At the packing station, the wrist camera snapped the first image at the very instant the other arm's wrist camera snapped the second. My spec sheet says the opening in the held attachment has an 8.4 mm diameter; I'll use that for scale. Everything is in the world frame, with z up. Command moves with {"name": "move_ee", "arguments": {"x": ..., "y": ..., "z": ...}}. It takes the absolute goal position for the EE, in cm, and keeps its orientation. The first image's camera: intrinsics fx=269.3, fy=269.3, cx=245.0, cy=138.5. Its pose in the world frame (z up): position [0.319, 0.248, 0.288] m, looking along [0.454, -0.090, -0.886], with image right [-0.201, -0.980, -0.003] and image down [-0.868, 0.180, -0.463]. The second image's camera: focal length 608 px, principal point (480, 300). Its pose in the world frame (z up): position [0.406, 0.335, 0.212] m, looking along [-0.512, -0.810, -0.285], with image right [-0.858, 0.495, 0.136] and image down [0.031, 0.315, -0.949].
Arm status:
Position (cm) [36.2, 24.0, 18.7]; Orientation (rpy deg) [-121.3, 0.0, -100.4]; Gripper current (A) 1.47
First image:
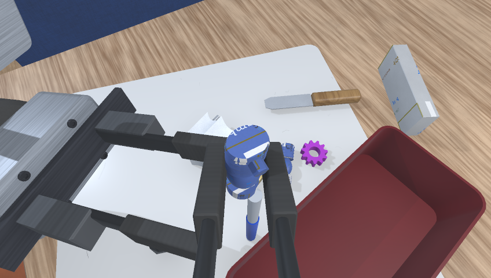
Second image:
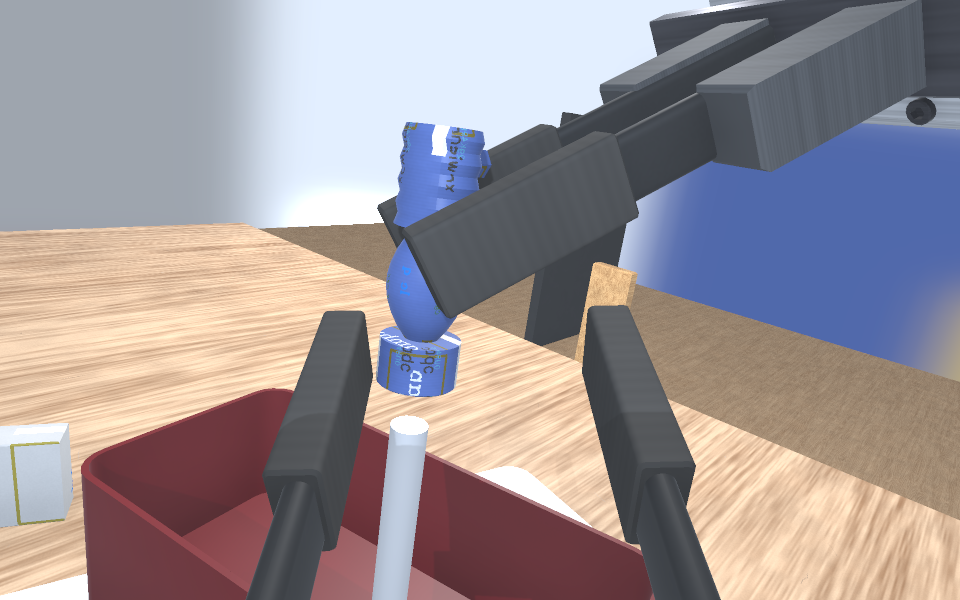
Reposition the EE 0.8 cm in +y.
{"name": "move_ee", "arguments": {"x": 36.2, "y": 24.8, "z": 18.7}}
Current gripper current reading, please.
1.47 A
